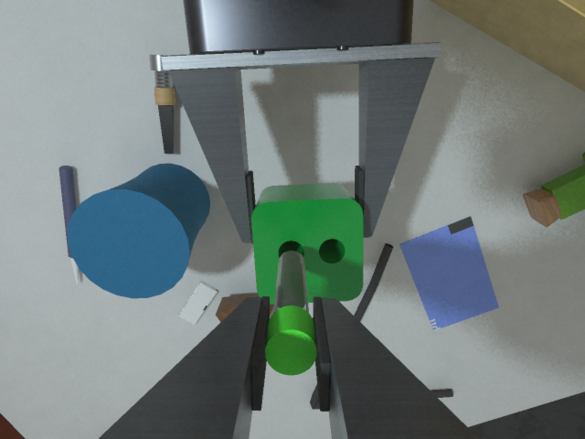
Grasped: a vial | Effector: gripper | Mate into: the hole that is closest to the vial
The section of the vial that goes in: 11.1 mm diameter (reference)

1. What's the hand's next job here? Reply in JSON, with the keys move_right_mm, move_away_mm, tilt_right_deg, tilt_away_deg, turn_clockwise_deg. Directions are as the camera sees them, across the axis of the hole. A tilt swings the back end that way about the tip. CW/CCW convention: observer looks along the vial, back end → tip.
{"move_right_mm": -0.2, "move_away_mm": 0.1, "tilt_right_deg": 0, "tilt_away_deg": 0, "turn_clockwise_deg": 0}

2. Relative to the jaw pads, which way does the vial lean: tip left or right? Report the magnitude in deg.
0.0 degrees

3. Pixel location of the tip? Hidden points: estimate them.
(291, 262)

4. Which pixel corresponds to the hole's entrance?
(291, 253)

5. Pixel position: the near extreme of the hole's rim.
(291, 240)

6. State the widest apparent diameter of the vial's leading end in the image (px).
23

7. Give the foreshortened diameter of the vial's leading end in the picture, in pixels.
22

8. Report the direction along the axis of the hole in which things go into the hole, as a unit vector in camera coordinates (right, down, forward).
[-0.01, -0.25, 0.97]

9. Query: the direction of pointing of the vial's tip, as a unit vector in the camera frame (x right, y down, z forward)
[0.00, -0.25, 0.97]

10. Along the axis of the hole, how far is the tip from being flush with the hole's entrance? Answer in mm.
12 mm

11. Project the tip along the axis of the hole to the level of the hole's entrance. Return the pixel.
(291, 252)

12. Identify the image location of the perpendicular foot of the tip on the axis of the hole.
(291, 262)
